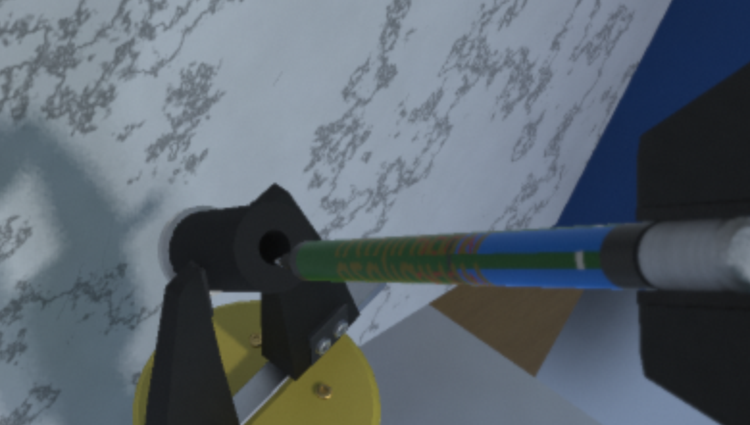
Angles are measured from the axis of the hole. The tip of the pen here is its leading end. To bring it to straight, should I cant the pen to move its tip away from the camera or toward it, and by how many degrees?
Tip toward the camera, 8°
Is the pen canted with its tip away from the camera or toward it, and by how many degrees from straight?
Tip away from the camera, 8°
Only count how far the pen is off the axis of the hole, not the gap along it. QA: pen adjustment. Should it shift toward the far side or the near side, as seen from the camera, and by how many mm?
Far side, 12 mm
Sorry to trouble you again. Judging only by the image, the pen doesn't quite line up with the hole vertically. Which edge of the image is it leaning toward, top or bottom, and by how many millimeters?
Bottom, 3 mm
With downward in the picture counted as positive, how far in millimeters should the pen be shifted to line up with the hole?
-3 mm
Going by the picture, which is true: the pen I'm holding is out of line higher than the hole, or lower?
lower
